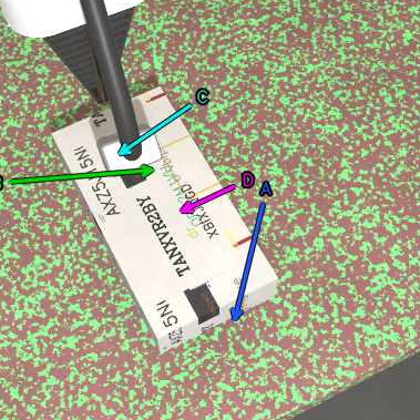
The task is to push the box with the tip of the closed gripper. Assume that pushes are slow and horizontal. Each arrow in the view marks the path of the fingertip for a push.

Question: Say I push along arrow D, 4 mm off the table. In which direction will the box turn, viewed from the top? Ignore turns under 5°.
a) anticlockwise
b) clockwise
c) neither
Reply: c

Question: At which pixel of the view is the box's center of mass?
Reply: [160, 212]

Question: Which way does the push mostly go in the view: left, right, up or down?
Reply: left

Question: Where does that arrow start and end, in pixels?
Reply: From [233, 186] to [182, 210]
